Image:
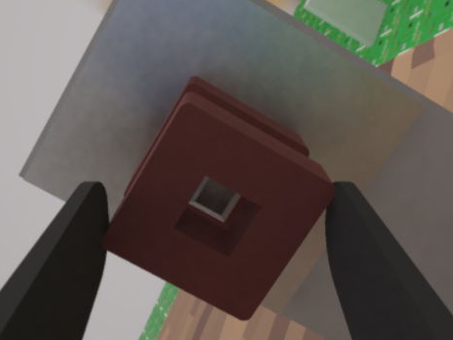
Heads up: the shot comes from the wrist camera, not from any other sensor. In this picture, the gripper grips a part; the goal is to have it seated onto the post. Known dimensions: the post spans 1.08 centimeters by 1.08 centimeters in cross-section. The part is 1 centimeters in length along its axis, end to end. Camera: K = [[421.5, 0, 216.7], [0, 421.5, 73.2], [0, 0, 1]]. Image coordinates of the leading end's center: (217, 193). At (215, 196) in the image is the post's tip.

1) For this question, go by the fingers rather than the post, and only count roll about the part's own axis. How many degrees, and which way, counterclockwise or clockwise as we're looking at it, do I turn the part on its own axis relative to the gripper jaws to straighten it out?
31 degrees counterclockwise
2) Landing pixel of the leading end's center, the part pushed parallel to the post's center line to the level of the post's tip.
(217, 193)
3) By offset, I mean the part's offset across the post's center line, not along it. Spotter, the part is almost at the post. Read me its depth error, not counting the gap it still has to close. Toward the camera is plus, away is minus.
+0.7 mm
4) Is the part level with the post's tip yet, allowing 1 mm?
Yes
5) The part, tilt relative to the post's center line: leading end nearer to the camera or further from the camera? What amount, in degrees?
0 degrees
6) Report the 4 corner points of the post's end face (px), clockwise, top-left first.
(210, 176), (236, 191), (221, 215), (194, 201)
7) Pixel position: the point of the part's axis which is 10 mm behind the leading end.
(217, 216)
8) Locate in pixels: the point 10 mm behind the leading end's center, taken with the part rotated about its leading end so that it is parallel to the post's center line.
(217, 216)
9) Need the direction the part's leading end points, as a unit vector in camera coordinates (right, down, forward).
[0.00, -0.18, 0.98]
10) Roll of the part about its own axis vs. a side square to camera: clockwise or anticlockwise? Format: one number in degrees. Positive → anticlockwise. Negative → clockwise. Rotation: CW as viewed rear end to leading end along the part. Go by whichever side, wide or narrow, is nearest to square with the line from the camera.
-31
